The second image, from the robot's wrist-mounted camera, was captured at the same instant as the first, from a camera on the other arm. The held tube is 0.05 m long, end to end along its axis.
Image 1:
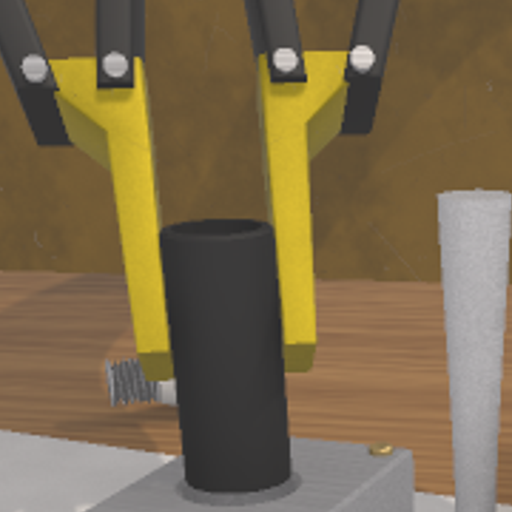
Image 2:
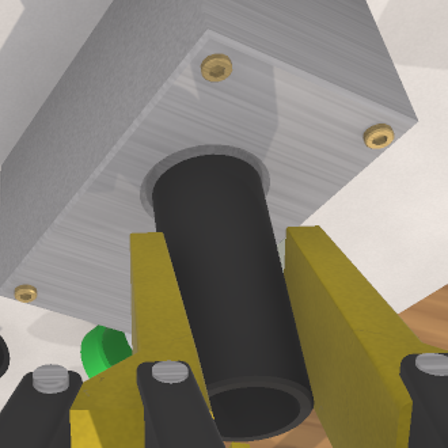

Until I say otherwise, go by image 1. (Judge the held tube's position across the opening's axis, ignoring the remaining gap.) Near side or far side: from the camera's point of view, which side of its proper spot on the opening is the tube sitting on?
Far side
